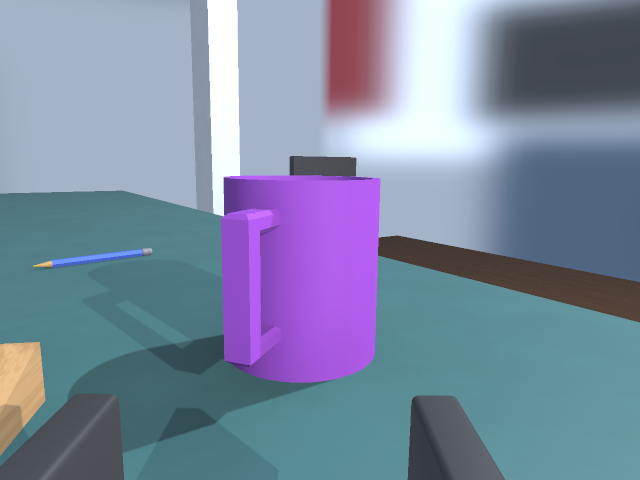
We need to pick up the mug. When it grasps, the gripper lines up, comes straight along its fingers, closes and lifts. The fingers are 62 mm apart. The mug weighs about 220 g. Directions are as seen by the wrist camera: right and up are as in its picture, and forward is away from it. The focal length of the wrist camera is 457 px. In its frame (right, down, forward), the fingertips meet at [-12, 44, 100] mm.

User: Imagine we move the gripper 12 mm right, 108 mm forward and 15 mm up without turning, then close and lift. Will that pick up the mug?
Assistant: No

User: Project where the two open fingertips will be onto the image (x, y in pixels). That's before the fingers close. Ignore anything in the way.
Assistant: [251, 301] and [387, 302]

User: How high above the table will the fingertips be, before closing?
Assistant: 37 mm

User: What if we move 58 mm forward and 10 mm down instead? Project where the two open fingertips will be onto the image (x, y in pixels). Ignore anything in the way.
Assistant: [197, 395] and [375, 396]
